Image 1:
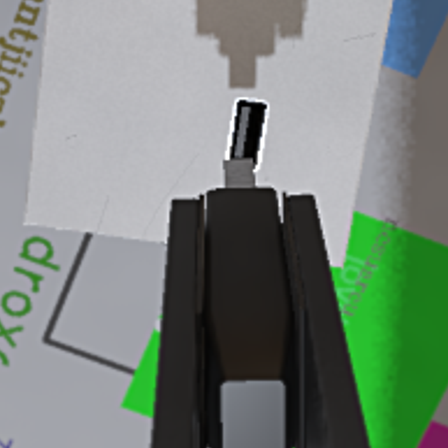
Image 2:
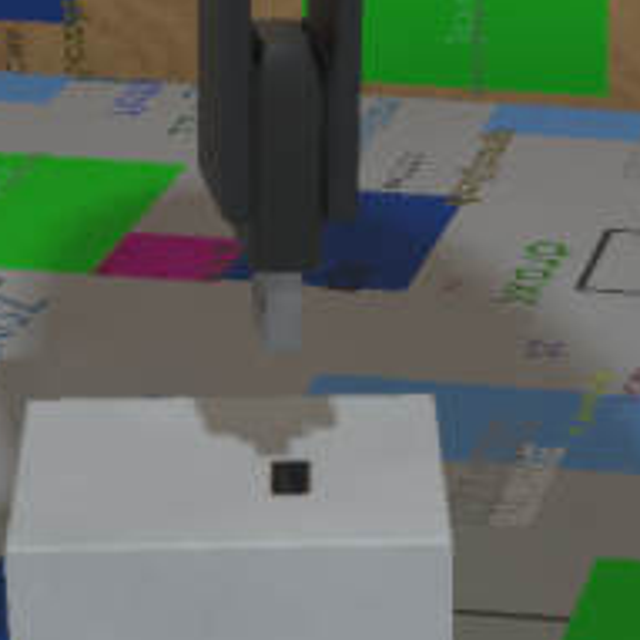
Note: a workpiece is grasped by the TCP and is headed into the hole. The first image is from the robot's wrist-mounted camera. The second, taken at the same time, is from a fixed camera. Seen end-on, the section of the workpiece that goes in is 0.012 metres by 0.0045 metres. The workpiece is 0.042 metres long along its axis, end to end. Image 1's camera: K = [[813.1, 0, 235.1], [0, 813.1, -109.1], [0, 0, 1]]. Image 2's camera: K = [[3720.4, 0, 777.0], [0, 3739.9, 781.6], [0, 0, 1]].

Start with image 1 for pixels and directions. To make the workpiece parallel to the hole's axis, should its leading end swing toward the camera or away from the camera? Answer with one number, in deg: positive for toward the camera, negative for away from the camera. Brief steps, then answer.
If it were straight, the workpiece would be seen about 30° from end-on
It's seen about 32° from end-on
Its rear end leans 32 - 30 = 2° away from the camera, so its leading end points toward the camera
=> -2
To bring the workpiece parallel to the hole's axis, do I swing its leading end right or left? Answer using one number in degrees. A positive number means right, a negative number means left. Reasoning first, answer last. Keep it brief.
Leading end at [238, 194]
30 mm back along its center line: [247, 340]
If it were straight, that would be at [237, 335]
The difference has a component of 10.1 px right
At about 8.72 px/mm, that's 10.1 / 8.72 = 1.2 mm
Its rear end leans asin(1.2 / 30) = 2° that way, so its leading end points left
=> 2
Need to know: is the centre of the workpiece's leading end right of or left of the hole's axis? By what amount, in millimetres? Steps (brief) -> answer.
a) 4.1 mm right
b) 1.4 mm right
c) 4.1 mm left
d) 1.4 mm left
Leading end at [238, 194], hole at [247, 134]
Gap along the axis ≈ 20.2 mm
Pushed straight in, it lands at [239, 132]
Its miss has a component of 7.8 px left
Scale that way ≈ 5.7 px/mm
Offset = 7.8 / 5.7 = 1.4 mm
=> d
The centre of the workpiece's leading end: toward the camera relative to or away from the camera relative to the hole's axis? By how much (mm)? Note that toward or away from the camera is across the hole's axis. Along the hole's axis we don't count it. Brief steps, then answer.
Image 1: leading end at [238, 194], hole at [247, 134]
Image 2: leading end at [275, 337], hole at [290, 477]
Let g be the gap along the axis, d the offset away from image 1's camera, and s the offset to the right in image 1
s ≈ -1.4 mm
In image 1 it looks 8.6 mm out along the axis: 0.45 g + 0.89 d + 0.01 s = 8.6
In image 2 it looks 18.9 mm out along the axis: 0.93 g - 0.36 d + 0.05 s = 18.9
Solving: g = 20.2 mm, d = -0.5 mm
=> Toward, 0.5 mm
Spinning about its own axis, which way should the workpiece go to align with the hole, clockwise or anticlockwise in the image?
It should go clockwise.
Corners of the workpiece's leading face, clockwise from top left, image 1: [223, 158], [253, 157], [254, 229], [224, 230]
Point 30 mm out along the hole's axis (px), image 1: [248, 235]
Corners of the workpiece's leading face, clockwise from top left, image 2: [252, 322], [284, 321], [300, 352], [266, 353]
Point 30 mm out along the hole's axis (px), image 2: [284, 268]
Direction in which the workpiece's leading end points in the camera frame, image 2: [-0.07, 0.89, 0.45]
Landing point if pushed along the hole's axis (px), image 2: [280, 477]
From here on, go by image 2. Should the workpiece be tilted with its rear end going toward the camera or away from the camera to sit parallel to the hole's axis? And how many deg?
Away, 1°
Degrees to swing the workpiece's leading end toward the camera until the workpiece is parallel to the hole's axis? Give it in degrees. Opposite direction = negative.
1
